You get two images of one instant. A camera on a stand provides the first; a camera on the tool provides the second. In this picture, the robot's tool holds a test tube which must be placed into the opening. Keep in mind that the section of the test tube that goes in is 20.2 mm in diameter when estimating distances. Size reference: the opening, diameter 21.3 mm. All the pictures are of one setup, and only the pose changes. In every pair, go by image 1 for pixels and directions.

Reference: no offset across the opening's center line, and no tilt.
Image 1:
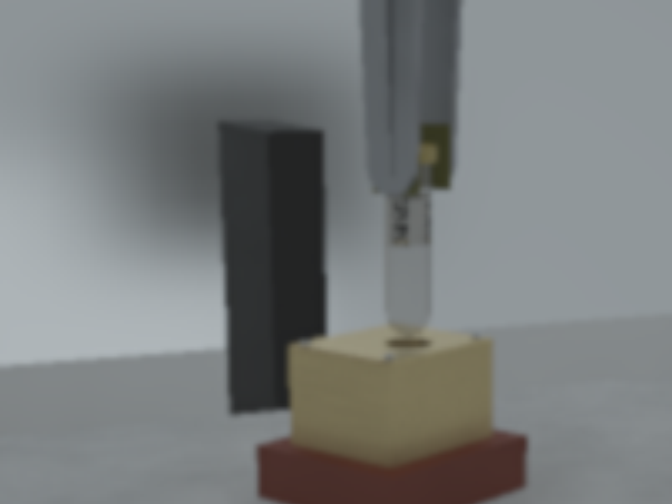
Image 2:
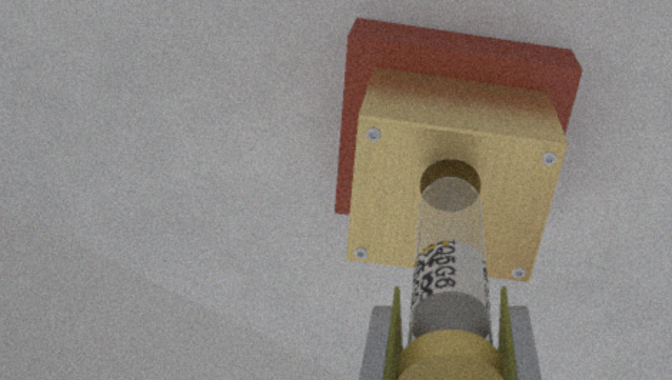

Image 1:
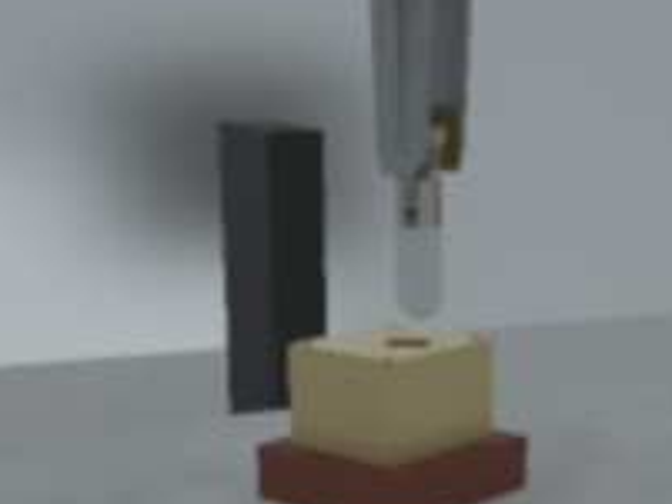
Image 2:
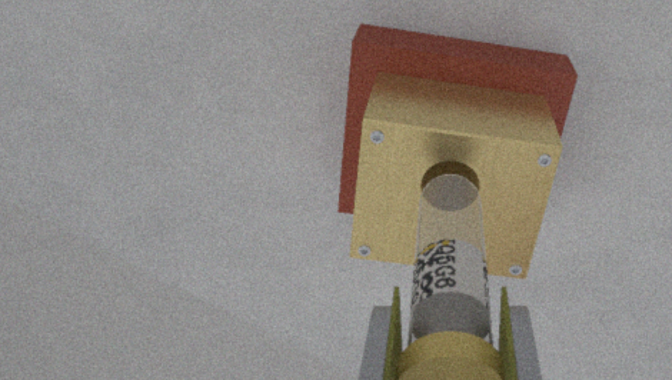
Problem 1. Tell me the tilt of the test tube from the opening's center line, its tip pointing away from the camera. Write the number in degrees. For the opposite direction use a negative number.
-1
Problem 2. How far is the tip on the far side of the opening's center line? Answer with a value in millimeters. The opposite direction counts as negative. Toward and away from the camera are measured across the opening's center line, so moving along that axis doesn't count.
-3.3
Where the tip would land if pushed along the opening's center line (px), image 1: (420, 344)

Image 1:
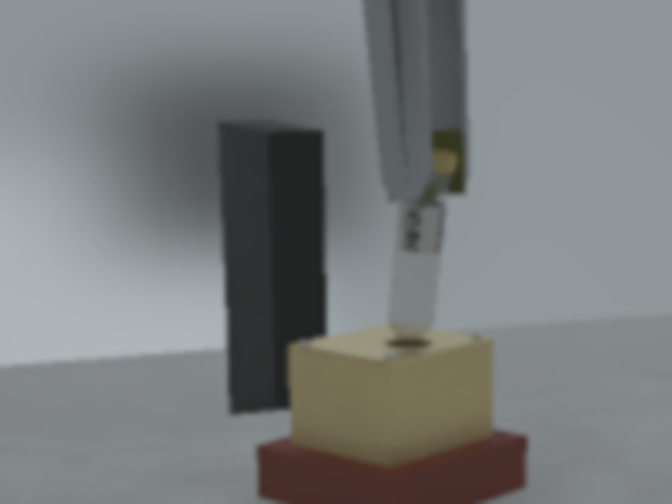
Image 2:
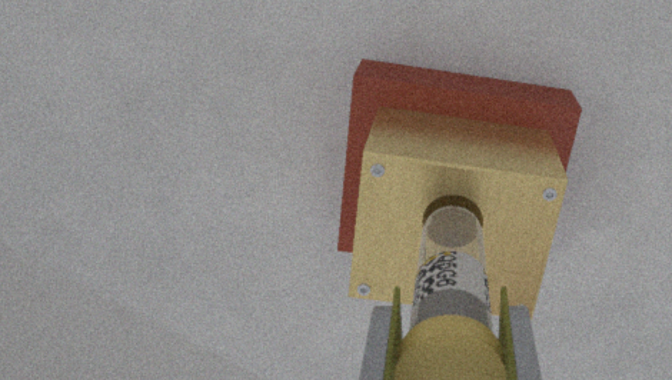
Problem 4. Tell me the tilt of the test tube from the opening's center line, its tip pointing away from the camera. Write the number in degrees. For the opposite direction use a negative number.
3
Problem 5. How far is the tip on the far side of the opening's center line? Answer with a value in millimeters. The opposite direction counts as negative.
0.0
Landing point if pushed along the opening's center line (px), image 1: (408, 343)

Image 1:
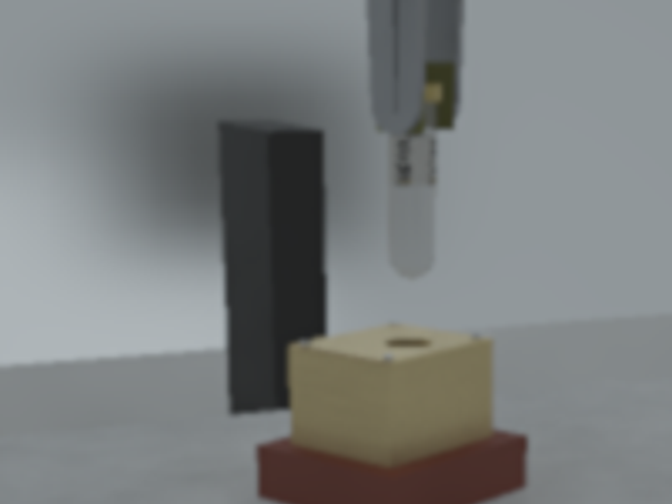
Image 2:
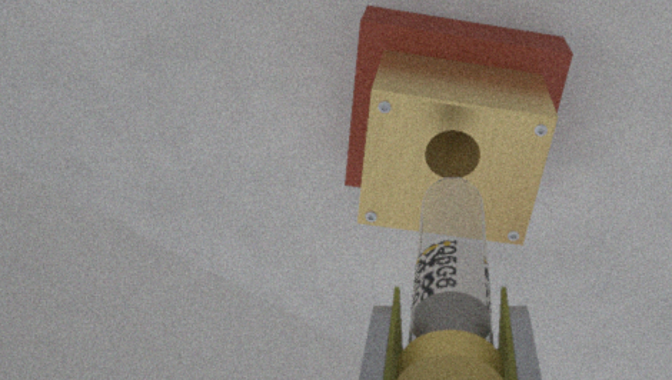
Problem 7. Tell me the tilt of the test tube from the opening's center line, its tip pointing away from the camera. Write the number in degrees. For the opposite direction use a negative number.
-1
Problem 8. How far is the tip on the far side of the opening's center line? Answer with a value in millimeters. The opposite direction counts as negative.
-1.0
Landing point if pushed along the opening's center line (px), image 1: (412, 343)
